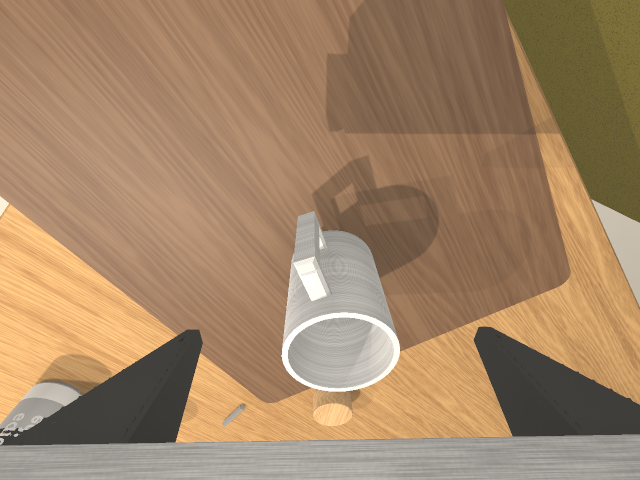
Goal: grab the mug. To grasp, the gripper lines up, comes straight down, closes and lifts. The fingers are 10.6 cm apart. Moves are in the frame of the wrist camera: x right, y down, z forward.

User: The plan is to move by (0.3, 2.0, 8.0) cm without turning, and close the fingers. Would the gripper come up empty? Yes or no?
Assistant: No

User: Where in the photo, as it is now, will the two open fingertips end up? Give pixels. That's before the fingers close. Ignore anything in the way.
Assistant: (254, 328) and (416, 326)

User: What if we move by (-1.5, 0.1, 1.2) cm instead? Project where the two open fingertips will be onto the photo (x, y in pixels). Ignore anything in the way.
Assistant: (175, 328) and (425, 326)

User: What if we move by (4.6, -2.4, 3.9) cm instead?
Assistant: (320, 264) and (524, 263)

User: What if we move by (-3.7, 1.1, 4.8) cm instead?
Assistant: (167, 327) and (362, 325)

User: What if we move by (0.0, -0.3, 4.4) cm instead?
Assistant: (233, 303) and (432, 301)

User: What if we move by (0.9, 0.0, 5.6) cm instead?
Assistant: (256, 303) and (440, 302)

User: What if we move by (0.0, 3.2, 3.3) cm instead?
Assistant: (227, 380) and (441, 378)

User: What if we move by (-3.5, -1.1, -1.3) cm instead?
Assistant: (80, 317) and (393, 314)
